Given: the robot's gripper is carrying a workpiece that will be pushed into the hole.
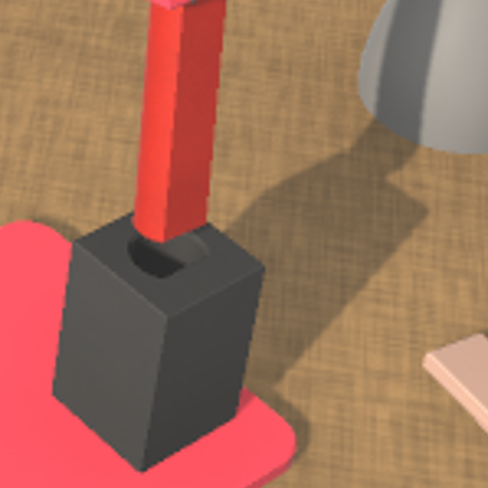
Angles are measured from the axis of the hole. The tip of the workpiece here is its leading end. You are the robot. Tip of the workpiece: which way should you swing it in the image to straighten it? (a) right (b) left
b
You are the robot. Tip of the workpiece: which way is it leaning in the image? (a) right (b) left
a
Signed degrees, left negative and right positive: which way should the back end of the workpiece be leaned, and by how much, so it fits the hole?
+4°
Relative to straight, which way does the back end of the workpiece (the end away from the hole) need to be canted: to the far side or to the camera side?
Camera side
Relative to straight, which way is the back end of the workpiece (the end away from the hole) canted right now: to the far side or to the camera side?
Far side
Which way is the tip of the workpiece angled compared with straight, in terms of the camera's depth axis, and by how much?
Toward the camera, 9°
